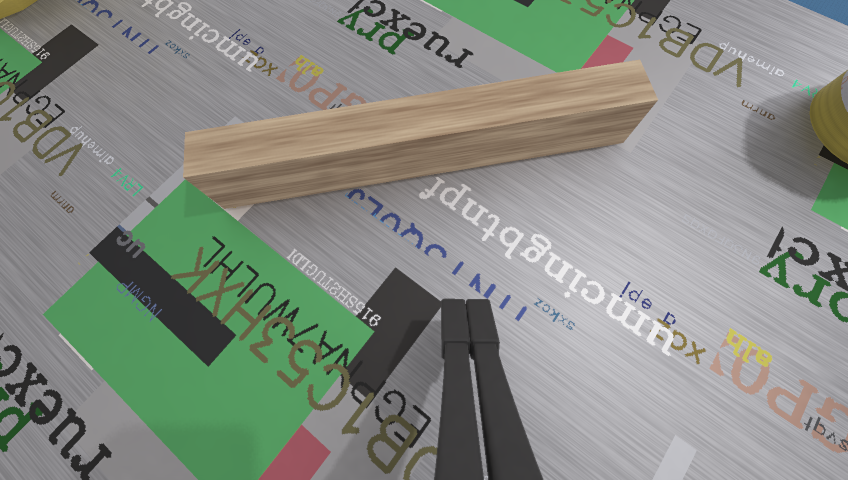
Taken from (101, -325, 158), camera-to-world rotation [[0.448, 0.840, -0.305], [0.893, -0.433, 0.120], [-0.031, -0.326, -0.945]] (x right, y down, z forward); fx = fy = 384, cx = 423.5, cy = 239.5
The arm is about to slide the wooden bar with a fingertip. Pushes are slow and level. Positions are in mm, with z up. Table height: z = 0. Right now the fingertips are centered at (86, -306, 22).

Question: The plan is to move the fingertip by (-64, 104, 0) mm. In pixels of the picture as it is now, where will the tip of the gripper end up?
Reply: (605, 68)

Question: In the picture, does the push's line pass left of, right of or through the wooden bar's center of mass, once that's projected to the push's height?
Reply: Right of it

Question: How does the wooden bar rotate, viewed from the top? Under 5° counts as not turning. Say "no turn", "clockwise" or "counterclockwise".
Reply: counterclockwise
